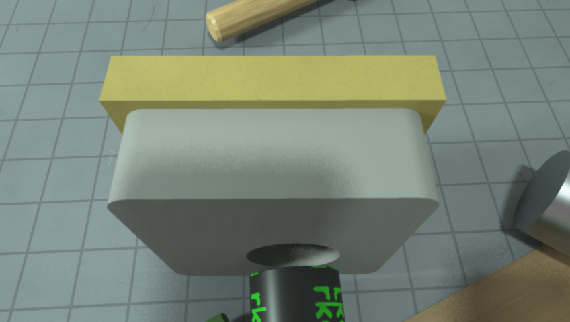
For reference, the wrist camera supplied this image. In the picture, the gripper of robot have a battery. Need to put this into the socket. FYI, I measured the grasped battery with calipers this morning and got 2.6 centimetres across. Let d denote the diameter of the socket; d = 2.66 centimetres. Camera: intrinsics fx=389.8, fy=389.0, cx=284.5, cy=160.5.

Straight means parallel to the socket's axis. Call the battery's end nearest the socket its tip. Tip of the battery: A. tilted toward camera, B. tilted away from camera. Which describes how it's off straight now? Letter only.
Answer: A
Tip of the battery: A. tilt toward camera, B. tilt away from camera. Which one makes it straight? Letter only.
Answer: B
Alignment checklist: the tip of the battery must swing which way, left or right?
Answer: right
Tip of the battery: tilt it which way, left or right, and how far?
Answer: 3° to the right
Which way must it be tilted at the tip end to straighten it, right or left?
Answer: right
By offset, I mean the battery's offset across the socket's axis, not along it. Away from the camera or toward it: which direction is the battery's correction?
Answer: Toward the camera.
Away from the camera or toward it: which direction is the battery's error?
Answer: Away from the camera.
